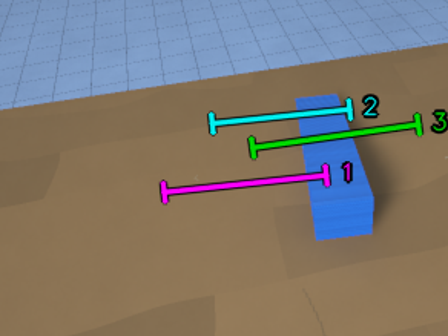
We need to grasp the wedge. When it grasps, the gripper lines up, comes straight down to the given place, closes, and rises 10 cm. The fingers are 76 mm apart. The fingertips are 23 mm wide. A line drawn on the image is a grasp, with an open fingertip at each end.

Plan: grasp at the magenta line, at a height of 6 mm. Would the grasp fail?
Yes.
